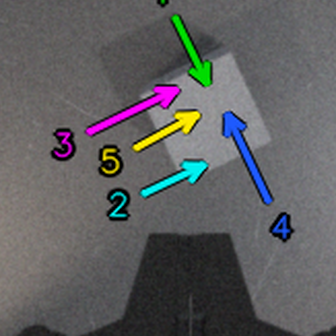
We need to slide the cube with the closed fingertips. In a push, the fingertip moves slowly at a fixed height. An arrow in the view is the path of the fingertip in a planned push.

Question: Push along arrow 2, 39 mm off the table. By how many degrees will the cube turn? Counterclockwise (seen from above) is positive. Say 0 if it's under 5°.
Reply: 27
